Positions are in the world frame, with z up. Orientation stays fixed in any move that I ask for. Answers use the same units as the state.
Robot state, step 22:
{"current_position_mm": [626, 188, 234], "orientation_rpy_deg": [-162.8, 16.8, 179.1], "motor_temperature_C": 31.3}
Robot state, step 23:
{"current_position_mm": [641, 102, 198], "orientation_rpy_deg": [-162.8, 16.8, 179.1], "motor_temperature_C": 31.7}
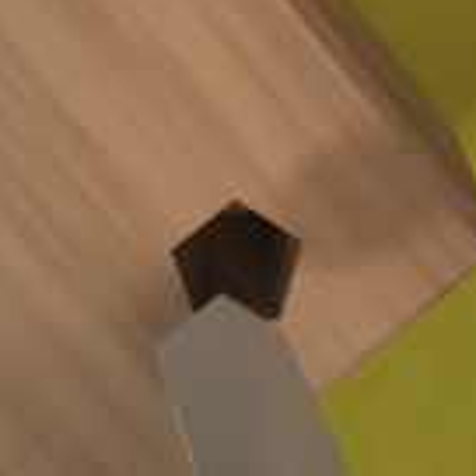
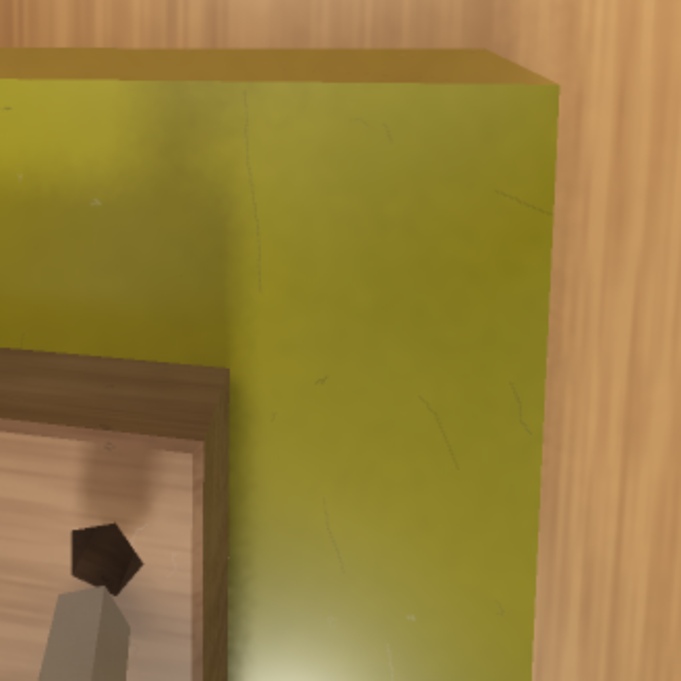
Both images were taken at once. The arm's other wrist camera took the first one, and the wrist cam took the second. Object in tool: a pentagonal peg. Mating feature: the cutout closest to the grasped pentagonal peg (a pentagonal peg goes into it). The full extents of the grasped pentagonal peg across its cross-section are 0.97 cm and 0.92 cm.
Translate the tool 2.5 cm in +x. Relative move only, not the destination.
[25, 0, 0]

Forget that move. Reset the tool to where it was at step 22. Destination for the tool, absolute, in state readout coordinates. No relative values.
[626, 188, 234]
